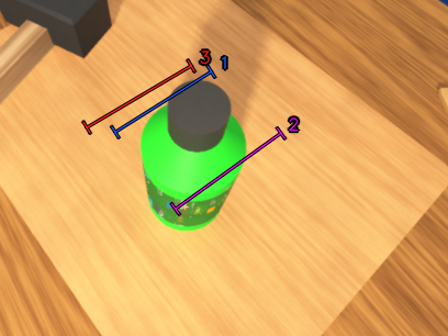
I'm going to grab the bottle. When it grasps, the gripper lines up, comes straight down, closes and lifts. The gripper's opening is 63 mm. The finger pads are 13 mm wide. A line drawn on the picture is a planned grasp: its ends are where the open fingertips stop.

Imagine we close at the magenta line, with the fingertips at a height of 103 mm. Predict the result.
The fingers miss it, and close on air.
